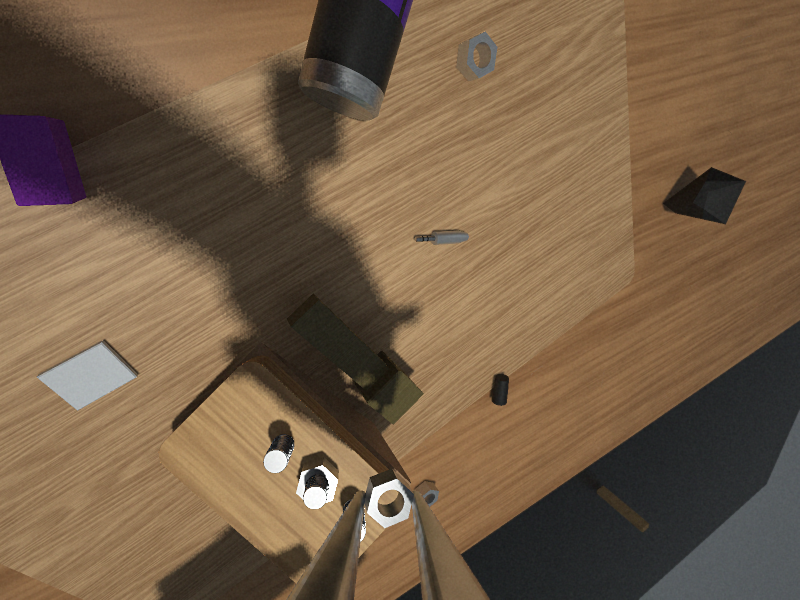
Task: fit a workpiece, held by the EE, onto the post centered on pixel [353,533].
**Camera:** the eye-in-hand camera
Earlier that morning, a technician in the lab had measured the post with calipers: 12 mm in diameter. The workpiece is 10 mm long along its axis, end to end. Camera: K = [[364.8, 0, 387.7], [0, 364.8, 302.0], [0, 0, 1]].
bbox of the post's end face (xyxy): [342, 521, 365, 545]
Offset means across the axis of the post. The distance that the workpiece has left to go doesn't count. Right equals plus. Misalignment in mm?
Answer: 17 mm
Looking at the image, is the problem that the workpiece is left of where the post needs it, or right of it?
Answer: It's right of it.
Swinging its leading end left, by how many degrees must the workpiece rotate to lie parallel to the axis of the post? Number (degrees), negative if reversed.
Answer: -7
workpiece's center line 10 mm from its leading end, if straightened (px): x=388, y=503
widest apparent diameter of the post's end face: 24 px
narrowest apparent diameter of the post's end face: 23 px
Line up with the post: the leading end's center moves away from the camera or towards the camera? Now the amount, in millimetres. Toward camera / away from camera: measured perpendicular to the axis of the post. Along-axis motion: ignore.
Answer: away, 23 mm
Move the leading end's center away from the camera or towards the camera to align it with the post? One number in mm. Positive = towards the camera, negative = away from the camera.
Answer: -23
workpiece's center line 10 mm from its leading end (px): x=390, y=503
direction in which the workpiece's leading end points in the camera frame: [-0.22, -0.01, 0.98]
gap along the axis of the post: 8 mm
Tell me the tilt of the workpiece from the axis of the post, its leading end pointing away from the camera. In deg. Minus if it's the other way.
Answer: -1
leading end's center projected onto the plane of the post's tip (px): x=384, y=482
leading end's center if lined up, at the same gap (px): x=353, y=544
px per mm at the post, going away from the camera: 2.0
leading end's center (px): x=386, y=491
